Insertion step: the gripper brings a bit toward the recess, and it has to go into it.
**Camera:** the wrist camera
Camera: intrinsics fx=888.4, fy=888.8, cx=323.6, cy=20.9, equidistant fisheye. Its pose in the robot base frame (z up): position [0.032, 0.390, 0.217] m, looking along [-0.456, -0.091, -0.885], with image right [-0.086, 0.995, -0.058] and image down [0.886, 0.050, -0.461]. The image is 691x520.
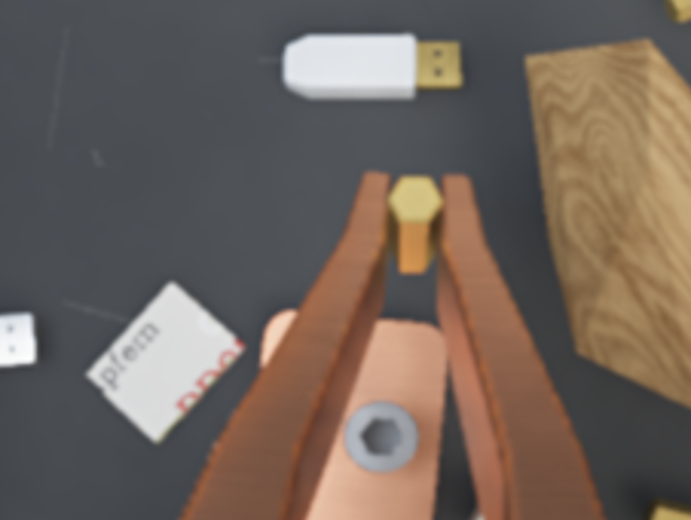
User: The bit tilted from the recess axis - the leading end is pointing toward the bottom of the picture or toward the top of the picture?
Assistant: Down
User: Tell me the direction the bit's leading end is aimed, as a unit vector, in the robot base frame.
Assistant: [0.06, 0.03, -1.00]
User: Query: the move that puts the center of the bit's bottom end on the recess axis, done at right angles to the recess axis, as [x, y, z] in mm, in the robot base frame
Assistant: [36.9, -3.7, 0.0]
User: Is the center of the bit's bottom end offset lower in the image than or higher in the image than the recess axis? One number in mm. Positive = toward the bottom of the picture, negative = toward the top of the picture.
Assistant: -36.5
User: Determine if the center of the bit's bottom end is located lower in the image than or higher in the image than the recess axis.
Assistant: Higher
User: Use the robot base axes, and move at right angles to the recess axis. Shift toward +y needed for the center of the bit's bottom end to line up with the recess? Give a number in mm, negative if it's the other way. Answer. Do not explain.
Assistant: -3.7
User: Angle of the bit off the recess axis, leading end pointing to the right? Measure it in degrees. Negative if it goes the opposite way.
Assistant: 1
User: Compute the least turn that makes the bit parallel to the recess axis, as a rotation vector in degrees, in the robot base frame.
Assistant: [-2, 4, 0]
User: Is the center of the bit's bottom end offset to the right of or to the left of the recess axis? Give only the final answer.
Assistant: Right
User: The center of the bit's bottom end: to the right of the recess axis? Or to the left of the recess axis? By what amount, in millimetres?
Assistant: Right, 6.8 mm
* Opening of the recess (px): (381,437)
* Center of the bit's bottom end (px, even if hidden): (412,253)
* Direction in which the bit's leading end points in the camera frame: [0.08, 0.52, 0.85]
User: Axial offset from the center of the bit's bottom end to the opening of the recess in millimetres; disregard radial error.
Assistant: Hard to tell when looking along the axis: probably 9 to 30 mm. A look from the side would help.
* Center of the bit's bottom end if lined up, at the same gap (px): (381,435)
